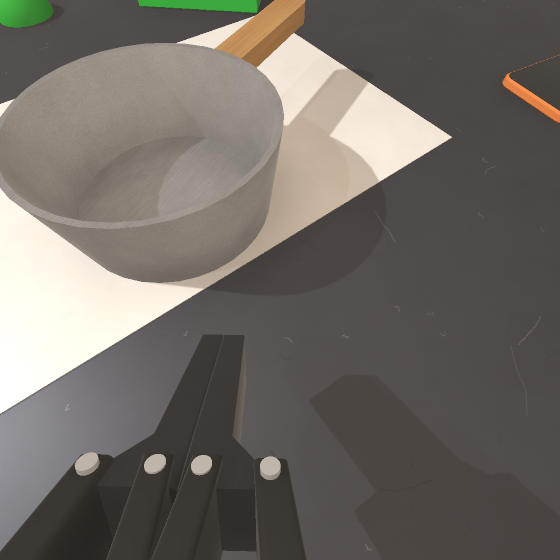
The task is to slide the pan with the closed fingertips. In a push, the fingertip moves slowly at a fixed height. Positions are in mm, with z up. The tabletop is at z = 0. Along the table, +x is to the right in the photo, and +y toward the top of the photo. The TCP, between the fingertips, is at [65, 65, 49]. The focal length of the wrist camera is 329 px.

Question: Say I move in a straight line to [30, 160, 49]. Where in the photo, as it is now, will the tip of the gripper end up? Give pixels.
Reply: [174, 182]

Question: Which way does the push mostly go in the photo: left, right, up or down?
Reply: up

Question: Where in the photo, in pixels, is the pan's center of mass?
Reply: [170, 168]

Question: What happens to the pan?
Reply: It slides along with almost no turn.
